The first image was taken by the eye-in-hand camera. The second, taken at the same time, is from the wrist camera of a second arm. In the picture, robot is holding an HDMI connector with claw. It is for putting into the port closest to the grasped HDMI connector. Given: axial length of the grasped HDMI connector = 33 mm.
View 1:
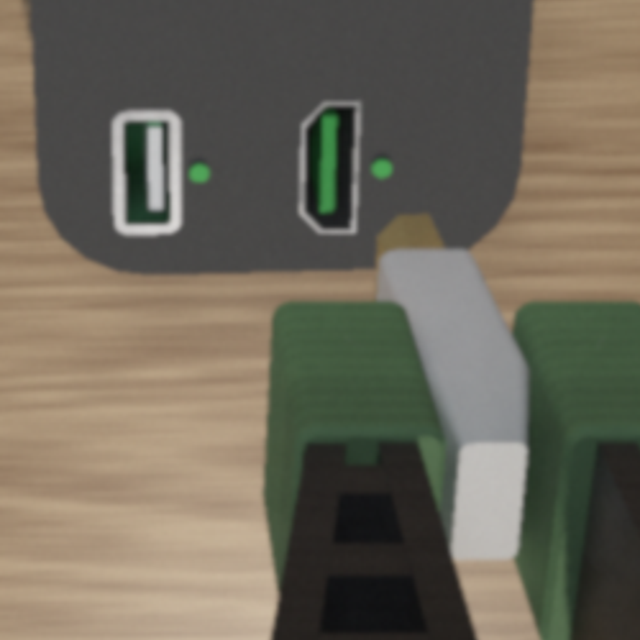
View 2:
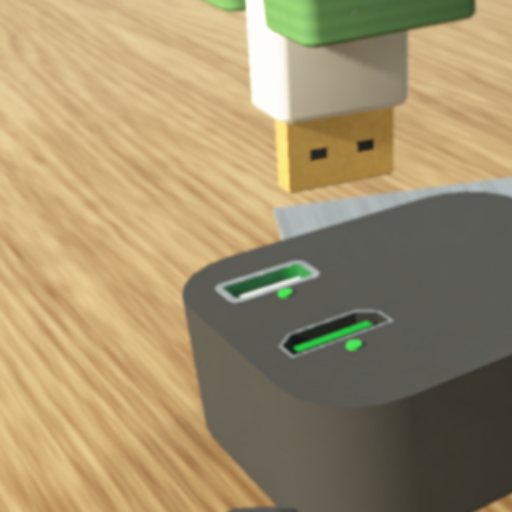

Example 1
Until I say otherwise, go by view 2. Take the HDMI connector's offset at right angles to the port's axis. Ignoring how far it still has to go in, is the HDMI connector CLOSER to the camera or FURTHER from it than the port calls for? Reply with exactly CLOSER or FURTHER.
CLOSER

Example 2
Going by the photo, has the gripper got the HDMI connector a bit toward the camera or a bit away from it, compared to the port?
A bit toward the camera, 2.7 mm.

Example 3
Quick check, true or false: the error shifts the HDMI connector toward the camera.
True

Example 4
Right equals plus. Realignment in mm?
-2.1 mm

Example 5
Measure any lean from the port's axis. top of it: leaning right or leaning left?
right

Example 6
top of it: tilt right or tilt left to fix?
left
